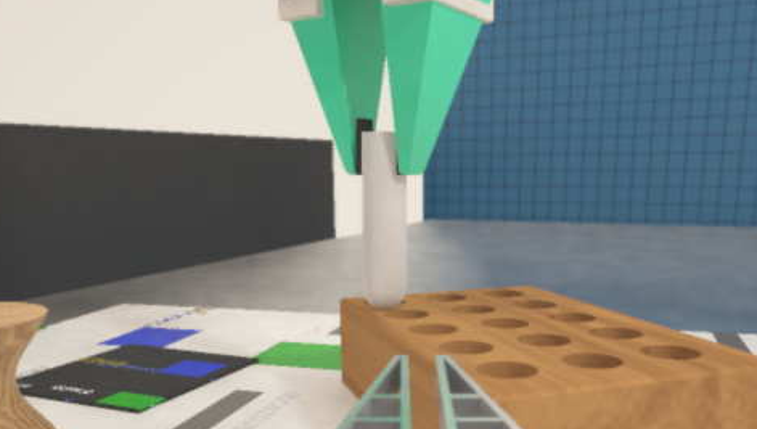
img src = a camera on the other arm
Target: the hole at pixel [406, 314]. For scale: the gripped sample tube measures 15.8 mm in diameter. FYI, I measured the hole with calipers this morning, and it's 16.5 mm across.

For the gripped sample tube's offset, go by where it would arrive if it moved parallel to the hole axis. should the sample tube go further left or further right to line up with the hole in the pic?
further right

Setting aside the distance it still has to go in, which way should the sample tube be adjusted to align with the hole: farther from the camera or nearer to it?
Nearer

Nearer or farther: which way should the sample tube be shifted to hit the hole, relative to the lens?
Nearer

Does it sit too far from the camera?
Yes.
